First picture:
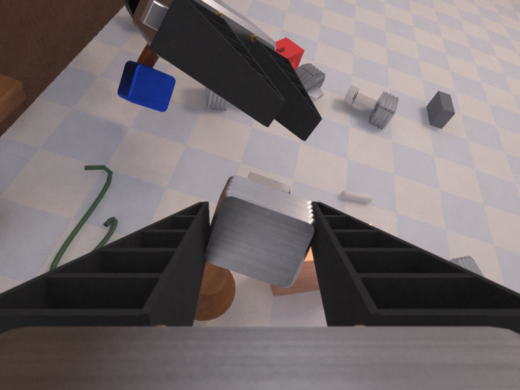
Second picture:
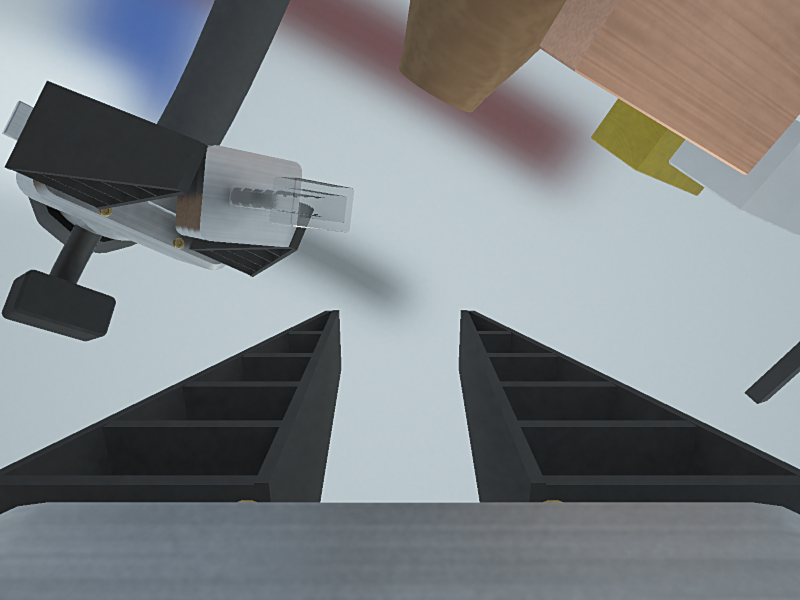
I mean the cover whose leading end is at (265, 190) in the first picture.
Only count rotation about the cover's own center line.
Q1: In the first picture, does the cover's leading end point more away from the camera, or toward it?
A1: Away

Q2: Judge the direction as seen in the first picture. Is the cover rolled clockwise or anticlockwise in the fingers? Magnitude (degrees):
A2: Clockwise, 19 deg

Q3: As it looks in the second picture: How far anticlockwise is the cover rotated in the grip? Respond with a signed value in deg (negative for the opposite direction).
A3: 19
